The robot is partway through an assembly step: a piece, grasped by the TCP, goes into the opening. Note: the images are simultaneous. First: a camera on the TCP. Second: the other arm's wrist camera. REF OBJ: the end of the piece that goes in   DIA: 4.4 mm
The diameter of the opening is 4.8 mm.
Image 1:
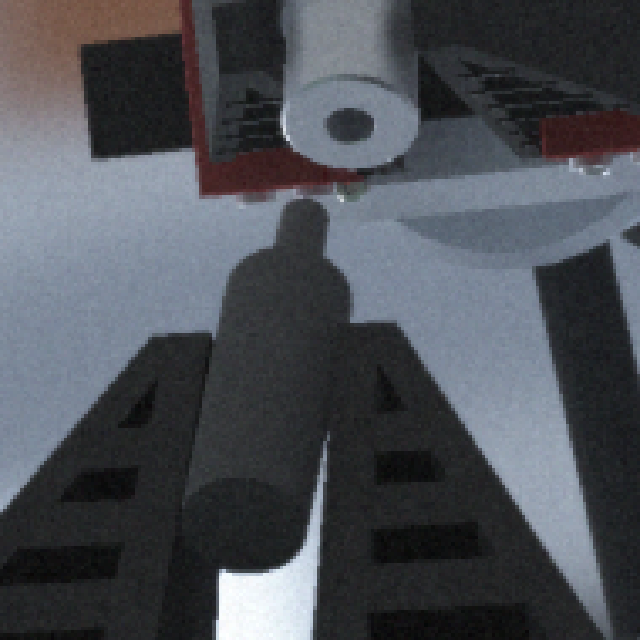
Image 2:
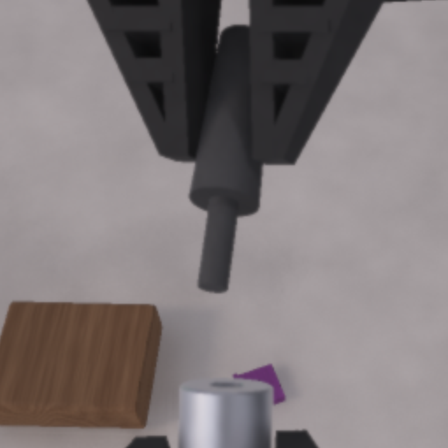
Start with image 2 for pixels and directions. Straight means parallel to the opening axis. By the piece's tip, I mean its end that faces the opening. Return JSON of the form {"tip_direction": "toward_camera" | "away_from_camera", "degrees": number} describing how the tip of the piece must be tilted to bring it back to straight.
{"tip_direction": "away_from_camera", "degrees": 19}
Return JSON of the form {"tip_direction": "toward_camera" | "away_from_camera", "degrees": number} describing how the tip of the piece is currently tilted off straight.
{"tip_direction": "toward_camera", "degrees": 19}
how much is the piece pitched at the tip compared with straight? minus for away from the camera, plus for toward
+19°
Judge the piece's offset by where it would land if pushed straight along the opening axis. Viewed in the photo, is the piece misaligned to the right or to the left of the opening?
Left
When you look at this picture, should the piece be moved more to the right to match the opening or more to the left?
right
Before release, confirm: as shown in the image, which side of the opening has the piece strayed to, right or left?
Left
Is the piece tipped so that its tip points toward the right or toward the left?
Its tip points toward the left.
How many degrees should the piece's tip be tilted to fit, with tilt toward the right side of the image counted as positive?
6°
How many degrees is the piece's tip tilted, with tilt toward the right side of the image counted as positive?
-6°
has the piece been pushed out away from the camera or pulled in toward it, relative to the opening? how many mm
pushed out away from the camera, 3.4 mm
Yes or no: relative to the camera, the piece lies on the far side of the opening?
Yes
